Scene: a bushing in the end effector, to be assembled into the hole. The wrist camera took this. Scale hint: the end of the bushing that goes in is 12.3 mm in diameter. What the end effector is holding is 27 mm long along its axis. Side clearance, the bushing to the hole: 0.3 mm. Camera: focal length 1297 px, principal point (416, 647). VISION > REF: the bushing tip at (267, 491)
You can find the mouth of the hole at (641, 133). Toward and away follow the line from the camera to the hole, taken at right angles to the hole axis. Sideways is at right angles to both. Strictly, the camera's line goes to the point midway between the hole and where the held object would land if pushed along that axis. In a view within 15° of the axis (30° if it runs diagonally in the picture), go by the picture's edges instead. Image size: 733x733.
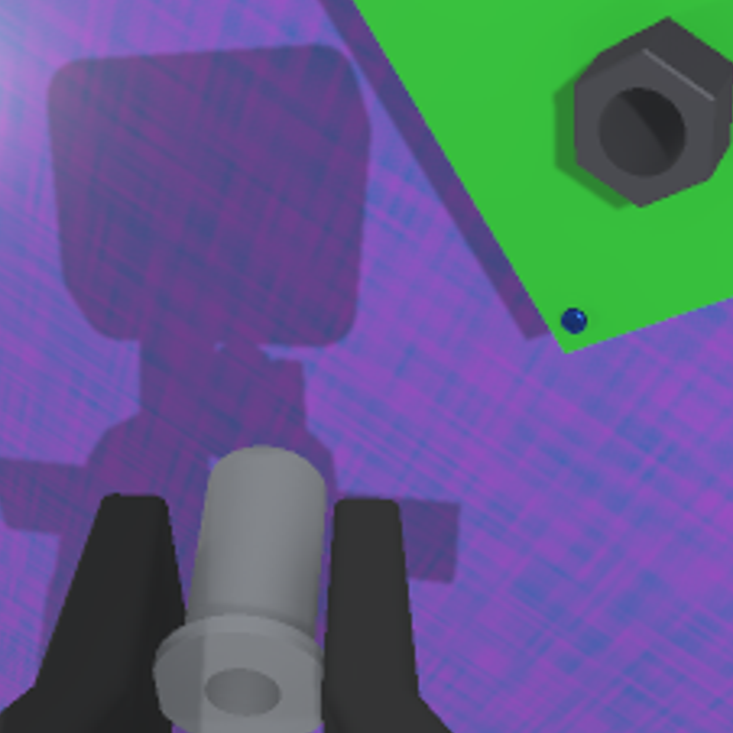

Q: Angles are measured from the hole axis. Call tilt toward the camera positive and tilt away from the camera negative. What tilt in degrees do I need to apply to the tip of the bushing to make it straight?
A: +13°
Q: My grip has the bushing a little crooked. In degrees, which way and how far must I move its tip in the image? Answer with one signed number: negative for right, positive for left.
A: -21°
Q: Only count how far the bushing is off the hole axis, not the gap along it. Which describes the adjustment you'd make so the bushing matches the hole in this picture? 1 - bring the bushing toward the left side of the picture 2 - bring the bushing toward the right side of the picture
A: 2
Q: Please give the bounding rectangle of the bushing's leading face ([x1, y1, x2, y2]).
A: [208, 446, 326, 533]
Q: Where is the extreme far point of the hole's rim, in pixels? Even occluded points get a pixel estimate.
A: (616, 166)
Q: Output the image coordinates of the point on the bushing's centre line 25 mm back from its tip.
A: (244, 676)
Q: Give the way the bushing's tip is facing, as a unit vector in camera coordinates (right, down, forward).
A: [0.01, -0.76, 0.65]
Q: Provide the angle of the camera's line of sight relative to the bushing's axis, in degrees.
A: 43°
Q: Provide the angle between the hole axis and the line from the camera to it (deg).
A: 31°
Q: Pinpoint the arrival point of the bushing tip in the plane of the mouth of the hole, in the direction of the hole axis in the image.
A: (560, 114)
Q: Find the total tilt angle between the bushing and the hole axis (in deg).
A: 24°
